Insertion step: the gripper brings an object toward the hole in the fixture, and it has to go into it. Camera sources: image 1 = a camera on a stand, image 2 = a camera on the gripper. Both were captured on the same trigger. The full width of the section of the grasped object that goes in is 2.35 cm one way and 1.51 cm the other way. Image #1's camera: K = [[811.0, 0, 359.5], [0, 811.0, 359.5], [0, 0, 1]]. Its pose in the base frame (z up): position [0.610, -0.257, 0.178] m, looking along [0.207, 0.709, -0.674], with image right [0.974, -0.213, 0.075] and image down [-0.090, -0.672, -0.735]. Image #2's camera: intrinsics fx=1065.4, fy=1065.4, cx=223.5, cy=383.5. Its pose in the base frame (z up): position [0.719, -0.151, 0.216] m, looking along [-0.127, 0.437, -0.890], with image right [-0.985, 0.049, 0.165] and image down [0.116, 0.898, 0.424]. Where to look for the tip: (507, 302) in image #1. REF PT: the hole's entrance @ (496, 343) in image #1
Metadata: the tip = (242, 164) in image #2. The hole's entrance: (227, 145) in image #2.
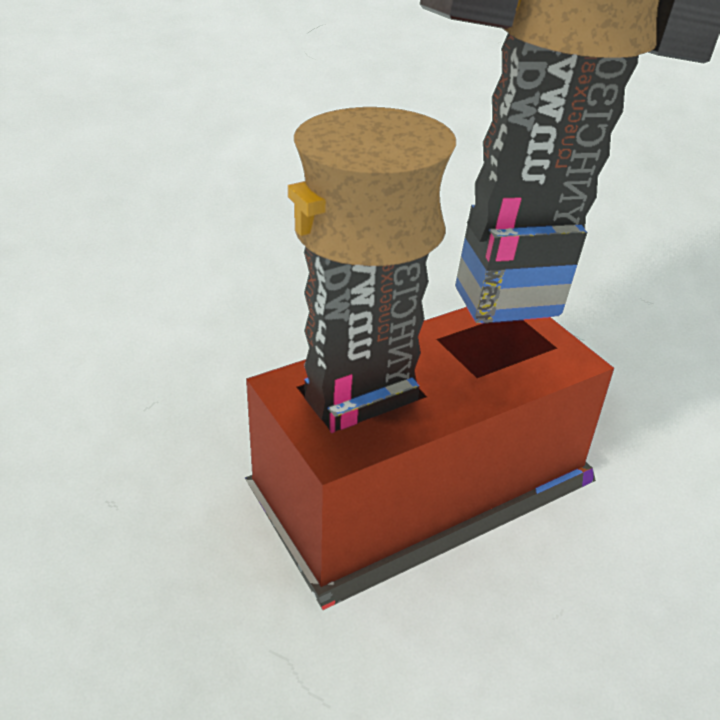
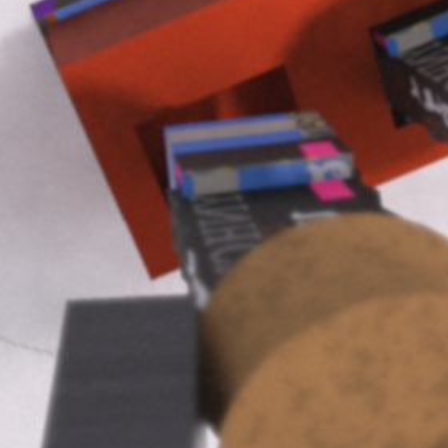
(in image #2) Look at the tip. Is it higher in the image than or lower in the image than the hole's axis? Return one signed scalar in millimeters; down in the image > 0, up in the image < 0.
-1

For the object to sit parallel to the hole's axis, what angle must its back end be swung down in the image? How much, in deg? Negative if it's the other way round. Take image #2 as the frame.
1

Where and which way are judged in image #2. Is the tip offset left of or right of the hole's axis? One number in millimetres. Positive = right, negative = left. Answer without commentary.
0

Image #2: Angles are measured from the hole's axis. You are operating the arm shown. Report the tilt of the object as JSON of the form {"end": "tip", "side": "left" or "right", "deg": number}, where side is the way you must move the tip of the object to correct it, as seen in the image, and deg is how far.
{"end": "tip", "side": "left", "deg": 3}

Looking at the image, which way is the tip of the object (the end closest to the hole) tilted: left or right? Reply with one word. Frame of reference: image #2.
right

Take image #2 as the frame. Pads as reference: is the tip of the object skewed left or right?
left

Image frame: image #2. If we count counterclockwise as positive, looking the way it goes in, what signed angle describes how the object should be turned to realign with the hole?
16°

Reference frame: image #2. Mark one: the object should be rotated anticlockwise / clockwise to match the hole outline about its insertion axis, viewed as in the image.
anticlockwise
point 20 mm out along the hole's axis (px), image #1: (508, 280)
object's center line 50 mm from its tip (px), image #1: (554, 114)
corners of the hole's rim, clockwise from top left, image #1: (435, 339), (514, 312), (557, 348), (476, 378)
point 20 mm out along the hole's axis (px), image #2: (252, 182)
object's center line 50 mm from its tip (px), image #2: (308, 288)
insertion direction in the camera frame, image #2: [-0.19, -0.48, 0.86]
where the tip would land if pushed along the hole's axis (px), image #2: (225, 139)
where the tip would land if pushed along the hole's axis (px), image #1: (499, 346)
